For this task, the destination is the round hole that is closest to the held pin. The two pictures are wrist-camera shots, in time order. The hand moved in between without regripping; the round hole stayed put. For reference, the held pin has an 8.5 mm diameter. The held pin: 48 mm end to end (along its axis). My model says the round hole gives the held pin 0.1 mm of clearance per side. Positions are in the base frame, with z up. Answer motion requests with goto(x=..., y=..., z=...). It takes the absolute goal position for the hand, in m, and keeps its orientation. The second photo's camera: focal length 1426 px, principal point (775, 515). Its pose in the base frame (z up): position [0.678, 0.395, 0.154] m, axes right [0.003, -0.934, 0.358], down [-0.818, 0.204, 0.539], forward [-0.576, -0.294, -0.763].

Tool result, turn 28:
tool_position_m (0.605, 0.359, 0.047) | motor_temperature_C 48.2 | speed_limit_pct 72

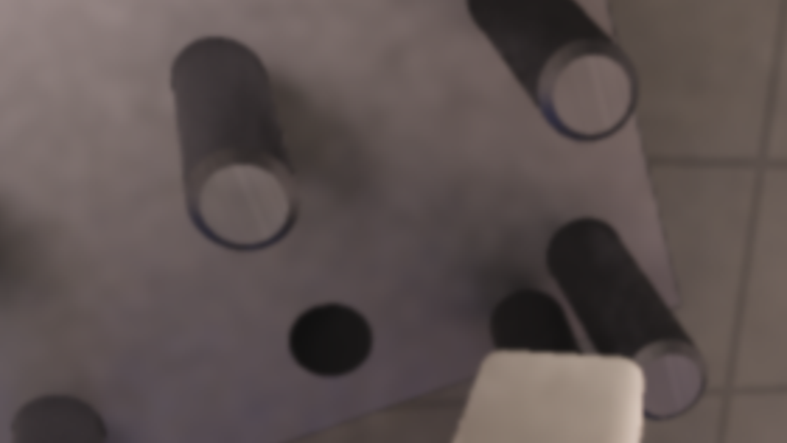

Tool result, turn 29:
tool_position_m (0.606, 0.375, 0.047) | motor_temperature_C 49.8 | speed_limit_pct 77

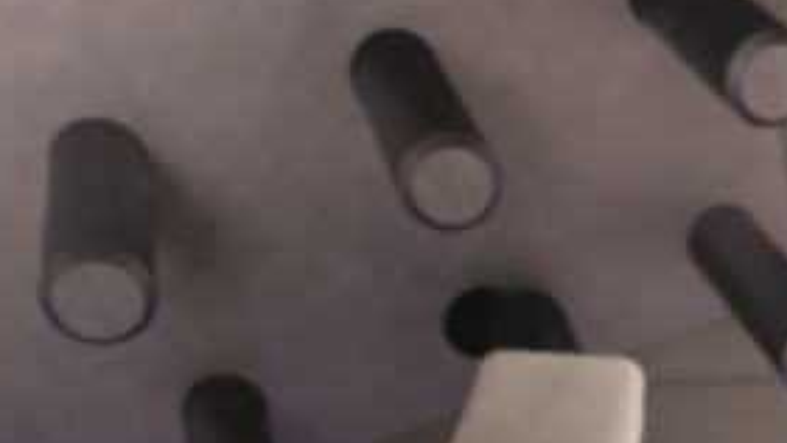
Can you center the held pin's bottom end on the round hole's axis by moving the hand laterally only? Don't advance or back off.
goto(x=0.606, y=0.380, z=0.047)

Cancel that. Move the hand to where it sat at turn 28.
goto(x=0.605, y=0.359, z=0.047)
